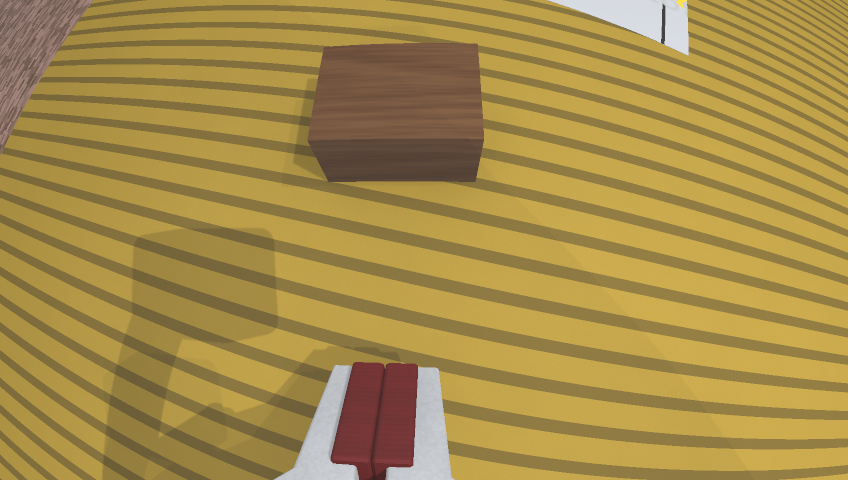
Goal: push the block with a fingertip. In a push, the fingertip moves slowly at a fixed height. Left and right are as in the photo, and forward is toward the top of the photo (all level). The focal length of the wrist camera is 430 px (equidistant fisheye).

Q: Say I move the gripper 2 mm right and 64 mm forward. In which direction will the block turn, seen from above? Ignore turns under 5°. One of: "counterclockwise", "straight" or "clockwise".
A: straight

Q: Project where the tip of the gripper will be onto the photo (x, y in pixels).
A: (400, 131)

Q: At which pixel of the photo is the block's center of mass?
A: (400, 112)
